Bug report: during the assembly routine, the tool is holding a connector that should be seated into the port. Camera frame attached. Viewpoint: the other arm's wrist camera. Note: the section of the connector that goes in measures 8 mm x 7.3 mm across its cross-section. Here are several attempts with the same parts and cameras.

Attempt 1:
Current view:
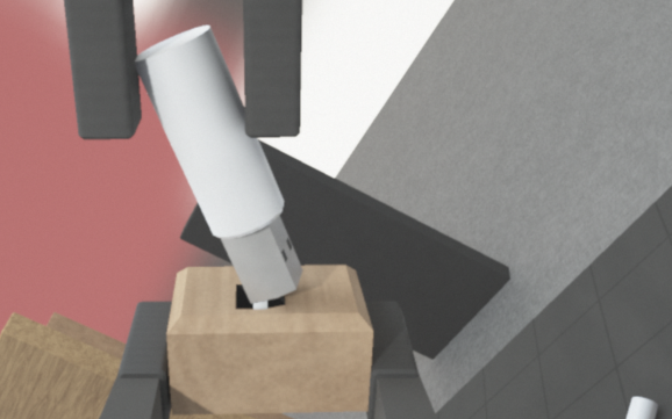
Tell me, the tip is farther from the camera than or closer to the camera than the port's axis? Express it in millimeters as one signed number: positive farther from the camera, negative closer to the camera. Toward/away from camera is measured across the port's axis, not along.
0.1

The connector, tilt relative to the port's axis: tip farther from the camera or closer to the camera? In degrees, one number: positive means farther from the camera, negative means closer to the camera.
0

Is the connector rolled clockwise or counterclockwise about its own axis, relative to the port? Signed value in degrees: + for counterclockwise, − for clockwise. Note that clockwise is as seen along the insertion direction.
-15
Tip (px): [278, 286]
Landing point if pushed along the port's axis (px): [278, 295]
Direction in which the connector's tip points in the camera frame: [0.37, 0.83, 0.41]

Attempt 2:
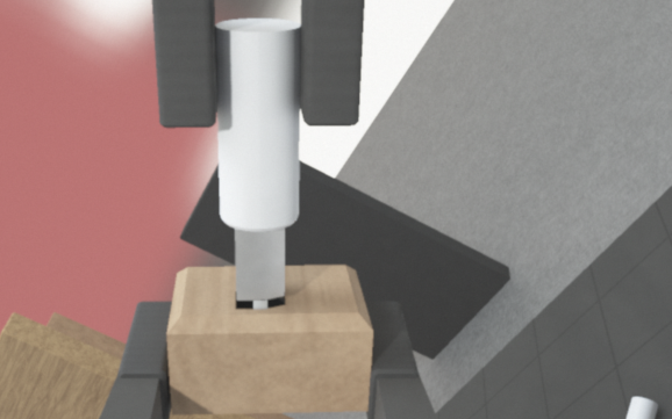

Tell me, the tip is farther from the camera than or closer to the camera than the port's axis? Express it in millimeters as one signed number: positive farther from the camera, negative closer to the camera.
0.0

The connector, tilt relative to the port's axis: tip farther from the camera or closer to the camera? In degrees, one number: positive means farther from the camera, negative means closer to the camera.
0

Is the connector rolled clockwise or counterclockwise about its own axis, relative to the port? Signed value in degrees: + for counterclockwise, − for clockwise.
0
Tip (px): [260, 289]
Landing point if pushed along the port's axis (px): [260, 296]
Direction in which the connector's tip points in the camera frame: [0.00, 0.90, 0.44]

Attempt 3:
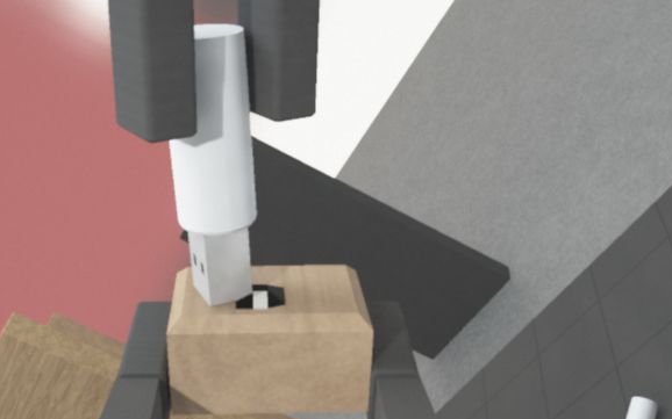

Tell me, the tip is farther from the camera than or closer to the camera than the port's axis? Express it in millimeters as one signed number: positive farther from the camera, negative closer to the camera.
1.0

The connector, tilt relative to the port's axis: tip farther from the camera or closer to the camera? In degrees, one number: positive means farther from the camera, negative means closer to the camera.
0

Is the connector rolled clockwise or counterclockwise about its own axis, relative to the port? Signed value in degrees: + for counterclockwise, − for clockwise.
22
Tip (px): [224, 291]
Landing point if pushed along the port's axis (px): [224, 294]
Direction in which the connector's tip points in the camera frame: [0.05, 0.90, 0.44]

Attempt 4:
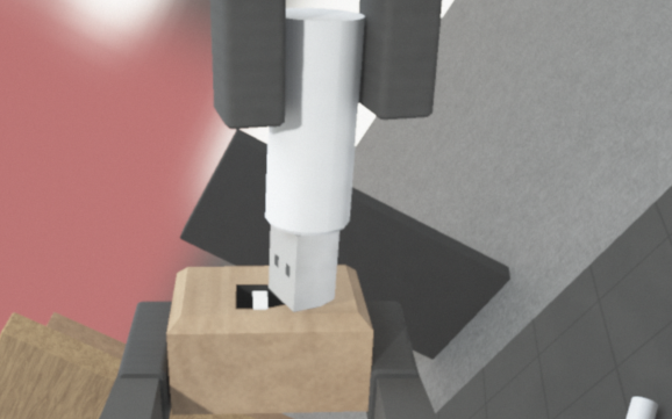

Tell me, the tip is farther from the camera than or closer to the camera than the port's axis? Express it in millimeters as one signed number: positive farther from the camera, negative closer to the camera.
-7.0

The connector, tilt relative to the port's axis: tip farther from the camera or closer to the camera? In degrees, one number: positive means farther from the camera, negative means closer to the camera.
0

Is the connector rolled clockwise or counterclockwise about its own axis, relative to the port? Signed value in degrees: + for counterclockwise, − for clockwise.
24
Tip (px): [303, 296]
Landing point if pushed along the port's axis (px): [302, 318]
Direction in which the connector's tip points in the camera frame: [-0.03, 0.90, 0.43]

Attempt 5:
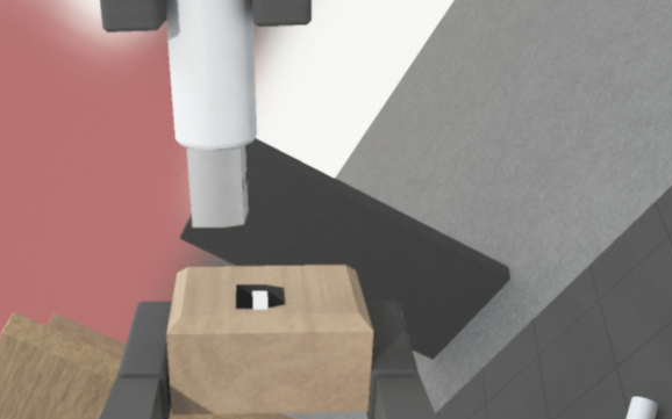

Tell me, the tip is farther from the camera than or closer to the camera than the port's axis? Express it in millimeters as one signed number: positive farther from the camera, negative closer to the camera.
-0.4

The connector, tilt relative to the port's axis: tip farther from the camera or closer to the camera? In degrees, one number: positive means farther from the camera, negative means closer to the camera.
-3

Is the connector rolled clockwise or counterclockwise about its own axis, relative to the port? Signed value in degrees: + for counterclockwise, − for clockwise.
-6
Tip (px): [221, 218]
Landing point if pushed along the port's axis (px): [224, 298]
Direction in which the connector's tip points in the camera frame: [0.03, 0.92, 0.40]

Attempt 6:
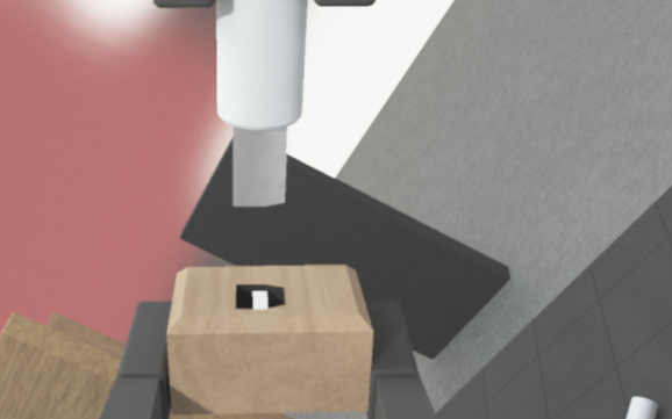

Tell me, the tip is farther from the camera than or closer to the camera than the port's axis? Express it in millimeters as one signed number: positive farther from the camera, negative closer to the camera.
-1.7

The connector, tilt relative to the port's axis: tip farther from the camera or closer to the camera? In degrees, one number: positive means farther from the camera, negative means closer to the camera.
5

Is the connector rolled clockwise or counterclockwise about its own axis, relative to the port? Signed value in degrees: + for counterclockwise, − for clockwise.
0
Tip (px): [258, 195]
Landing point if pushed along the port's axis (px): [259, 301]
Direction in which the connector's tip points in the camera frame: [-0.03, 0.86, 0.52]

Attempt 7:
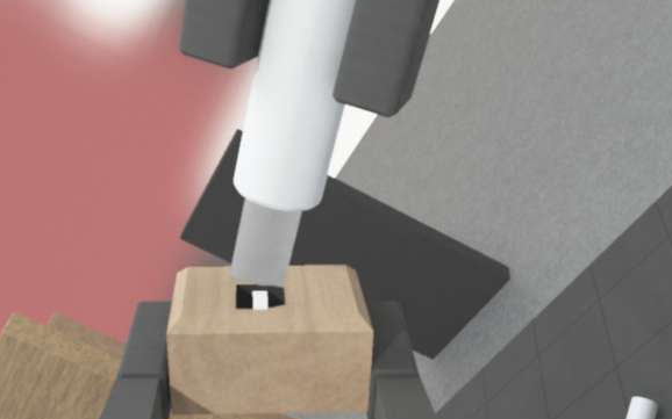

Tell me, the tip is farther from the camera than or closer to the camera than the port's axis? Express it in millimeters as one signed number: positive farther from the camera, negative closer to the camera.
-12.0

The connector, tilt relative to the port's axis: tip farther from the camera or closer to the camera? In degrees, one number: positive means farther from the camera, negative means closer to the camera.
4

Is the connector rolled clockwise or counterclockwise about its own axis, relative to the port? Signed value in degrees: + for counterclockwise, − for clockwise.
-8
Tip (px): [259, 271]
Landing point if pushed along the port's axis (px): [259, 335]
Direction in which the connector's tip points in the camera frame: [-0.20, 0.85, 0.48]

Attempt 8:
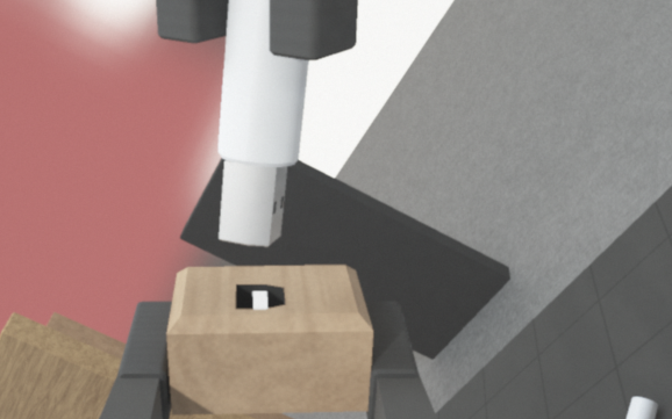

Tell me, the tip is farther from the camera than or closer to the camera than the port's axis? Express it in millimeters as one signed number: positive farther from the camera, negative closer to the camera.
-1.3

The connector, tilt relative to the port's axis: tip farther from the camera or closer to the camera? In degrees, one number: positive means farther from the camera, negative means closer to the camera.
-6

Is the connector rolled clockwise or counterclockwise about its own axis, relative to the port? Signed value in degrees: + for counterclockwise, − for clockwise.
-20
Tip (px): [251, 237]
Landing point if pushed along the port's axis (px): [252, 300]
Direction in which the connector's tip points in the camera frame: [-0.09, 0.94, 0.33]
